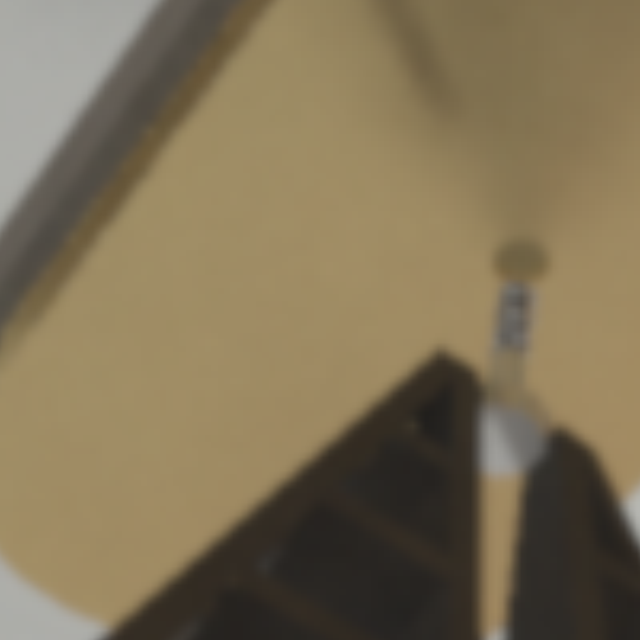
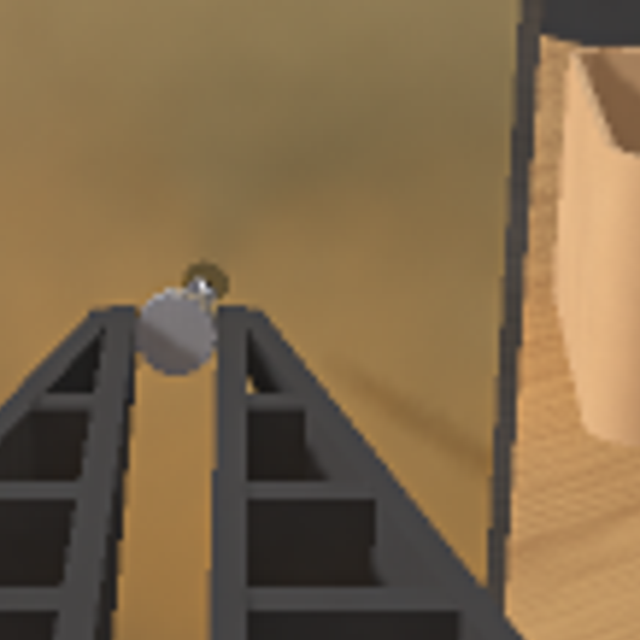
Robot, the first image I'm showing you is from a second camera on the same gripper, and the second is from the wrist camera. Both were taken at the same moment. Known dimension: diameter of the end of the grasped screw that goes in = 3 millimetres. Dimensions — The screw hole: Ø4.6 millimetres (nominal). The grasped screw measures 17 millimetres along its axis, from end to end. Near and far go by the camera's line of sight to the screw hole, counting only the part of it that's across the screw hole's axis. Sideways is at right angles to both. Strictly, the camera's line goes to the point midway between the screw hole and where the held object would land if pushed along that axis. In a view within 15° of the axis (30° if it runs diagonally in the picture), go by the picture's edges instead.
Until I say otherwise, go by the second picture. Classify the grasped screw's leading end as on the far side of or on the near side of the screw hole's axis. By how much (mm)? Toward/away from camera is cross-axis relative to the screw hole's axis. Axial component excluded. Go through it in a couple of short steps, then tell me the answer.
The second picture: tip at [199, 294], screw hole at [205, 285]
The first picture: tip at [518, 293], screw hole at [520, 262]
Let g be the gap along the axis, d the offset away from the second picture's camera, and s the offset to the right in the second picture
s ≈ -0.1 mm
In the second picture it looks 1.1 mm out along the axis: 0.36 g + 0.93 d = 1.1
In the first picture it looks 2.4 mm out along the axis: 0.56 g - 0.44 d - 0.7 s = 2.4
Solving: g = 3.9 mm, d = -0.3 mm
=> 0.3 mm to the near side
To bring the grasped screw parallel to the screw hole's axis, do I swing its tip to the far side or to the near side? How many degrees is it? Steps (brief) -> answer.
If it were straight, the grasped screw would be seen about 21° from end-on
It's seen about 14° from end-on
Its tail end leans 21 - 14 = 7° to the near side, so its tip points to the far side
=> 7 deg to the near side
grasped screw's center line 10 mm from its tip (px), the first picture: [506, 379]
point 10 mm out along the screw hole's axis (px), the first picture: [521, 336]
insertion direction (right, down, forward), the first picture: [-0.02, -0.61, 0.80]
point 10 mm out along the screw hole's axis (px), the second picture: [189, 321]
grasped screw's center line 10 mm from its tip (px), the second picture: [185, 318]
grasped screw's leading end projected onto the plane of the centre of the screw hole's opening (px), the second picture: [205, 281]
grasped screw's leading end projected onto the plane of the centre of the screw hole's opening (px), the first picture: [518, 265]
